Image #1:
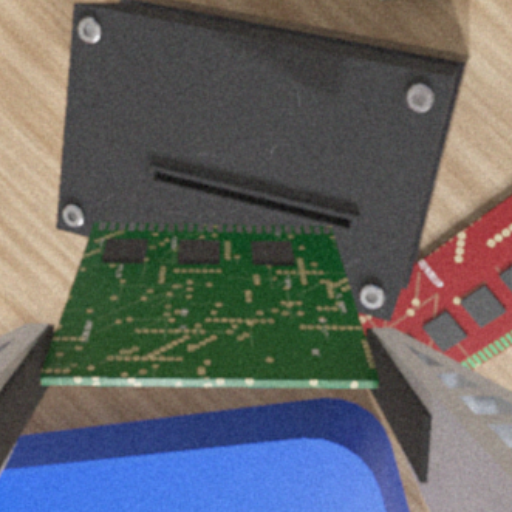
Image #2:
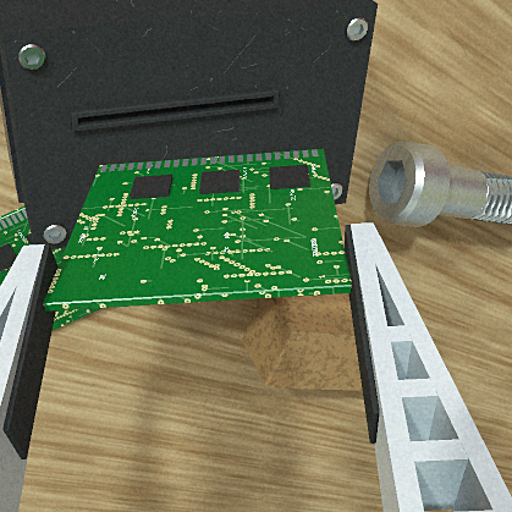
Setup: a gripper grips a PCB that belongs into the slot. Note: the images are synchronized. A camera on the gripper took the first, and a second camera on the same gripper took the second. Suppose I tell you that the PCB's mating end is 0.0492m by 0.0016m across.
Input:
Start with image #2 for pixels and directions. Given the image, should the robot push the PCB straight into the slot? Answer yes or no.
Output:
No. Tilt the PCB's back end 20.1 deg right and 6.1 deg down in the image, pivoting on its leading end. Turn it 6.5 deg clockwise, as seen from its back end. Then push it straight in.
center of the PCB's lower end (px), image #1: (213, 227)
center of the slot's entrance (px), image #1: (248, 198)
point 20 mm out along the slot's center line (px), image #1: (220, 220)
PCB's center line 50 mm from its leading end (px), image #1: (210, 366)
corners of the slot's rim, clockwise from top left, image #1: (154, 171), (350, 219), (348, 228), (153, 179)
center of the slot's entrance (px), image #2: (180, 111)
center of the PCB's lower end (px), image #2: (210, 160)
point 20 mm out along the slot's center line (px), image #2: (204, 149)
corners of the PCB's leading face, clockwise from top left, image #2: (102, 164), (320, 148), (321, 155), (103, 171)
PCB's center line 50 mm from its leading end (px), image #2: (197, 284)
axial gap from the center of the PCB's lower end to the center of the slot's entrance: 25.2 mm
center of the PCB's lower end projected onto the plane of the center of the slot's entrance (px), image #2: (179, 110)
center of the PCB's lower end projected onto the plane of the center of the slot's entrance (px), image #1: (249, 199)
